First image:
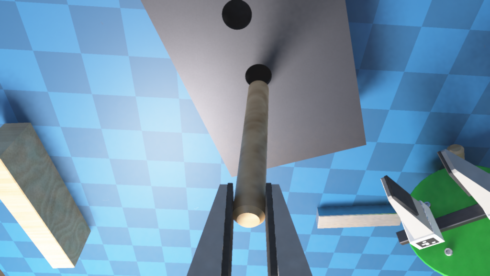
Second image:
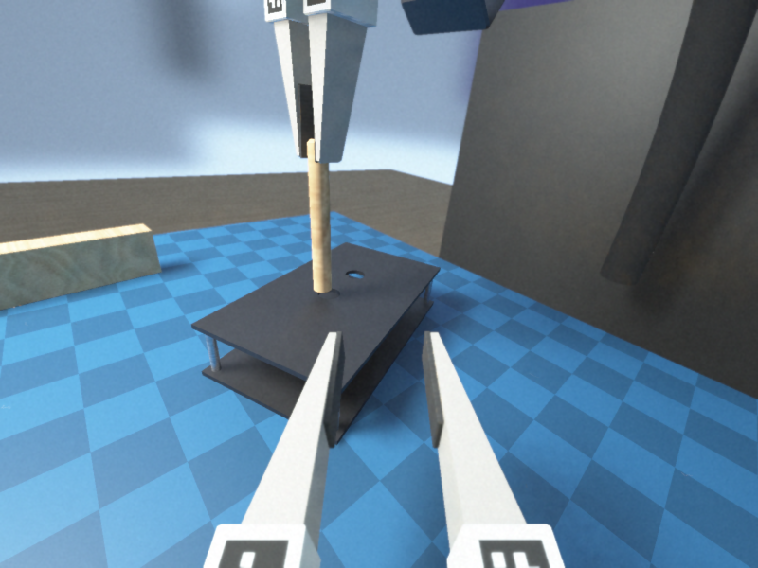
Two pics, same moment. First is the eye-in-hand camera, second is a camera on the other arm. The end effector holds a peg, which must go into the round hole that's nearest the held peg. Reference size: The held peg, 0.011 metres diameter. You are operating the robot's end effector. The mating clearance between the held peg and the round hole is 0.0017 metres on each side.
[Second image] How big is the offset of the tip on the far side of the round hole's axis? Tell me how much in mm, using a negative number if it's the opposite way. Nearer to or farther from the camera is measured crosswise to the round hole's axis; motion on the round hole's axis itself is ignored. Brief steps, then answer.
The second image: tip at (322, 290), round hole at (329, 293)
The first image: tip at (258, 88), round hole at (258, 76)
Let g be the gap along the axis, d the offset away from the second image's camera, and s the offset to the right in the second image
s ≈ -3.9 mm
In the second image it looks 1.5 mm out along the axis: 0.87 g + 0.5 d + 0.01 s = 1.5
In the first image it looks 6.2 mm out along the axis: 0.47 g - 0.58 d - 0.67 s = 6.2
Solving: g = 3.6 mm, d = -3.2 mm
Final answer: -3.2
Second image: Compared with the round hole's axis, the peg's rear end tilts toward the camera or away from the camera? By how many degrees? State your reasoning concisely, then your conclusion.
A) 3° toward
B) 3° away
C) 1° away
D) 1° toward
If it were straight, the peg would be seen about 61° from end-on
It's seen about 64° from end-on
Its rear end leans 64 - 61 = 3° away from the camera, so its tip points toward the camera
Final answer: B
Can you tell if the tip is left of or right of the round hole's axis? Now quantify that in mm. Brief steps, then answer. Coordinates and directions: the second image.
Tip at (322, 290), round hole at (329, 293)
Gap along the axis ≈ 3.7 mm
Pushed straight in, it lands at (322, 295)
Its miss has a component of 6.2 px left
Scale that way ≈ 1.59 px/mm
Offset = 6.2 / 1.59 = 3.9 mm
Final answer: left, 3.9 mm
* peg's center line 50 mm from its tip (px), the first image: (253, 148)
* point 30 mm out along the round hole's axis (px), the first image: (259, 106)
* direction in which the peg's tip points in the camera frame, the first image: [0.06, -0.61, 0.79]
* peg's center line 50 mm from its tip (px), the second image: (320, 211)
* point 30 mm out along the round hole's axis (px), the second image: (329, 250)
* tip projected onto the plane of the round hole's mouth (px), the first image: (258, 84)
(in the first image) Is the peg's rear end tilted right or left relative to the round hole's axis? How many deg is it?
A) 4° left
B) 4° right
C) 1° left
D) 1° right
A
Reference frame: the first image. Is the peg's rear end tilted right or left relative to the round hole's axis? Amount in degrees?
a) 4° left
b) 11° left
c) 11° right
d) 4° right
a
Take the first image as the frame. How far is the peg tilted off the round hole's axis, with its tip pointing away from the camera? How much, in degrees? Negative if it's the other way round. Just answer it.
0
